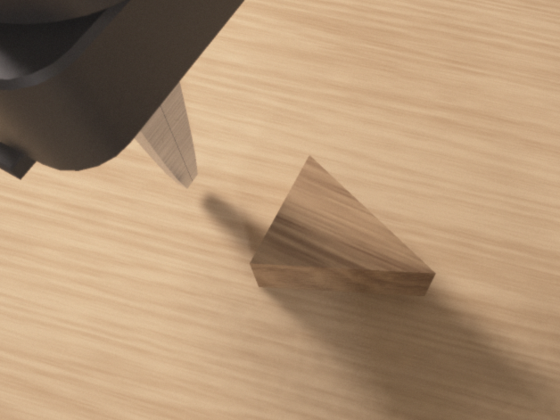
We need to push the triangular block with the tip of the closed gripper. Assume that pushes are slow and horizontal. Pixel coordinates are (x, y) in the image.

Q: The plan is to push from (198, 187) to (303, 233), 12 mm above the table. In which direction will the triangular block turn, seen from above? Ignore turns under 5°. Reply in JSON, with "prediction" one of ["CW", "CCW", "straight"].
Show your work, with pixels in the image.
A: In the image, it goes mostly right.
The center of mass is at (330, 242).
The push's line passes through the center of mass.
Pushing right, through the center of mass, slides it with almost no turn.
Answer: {"prediction": "straight"}
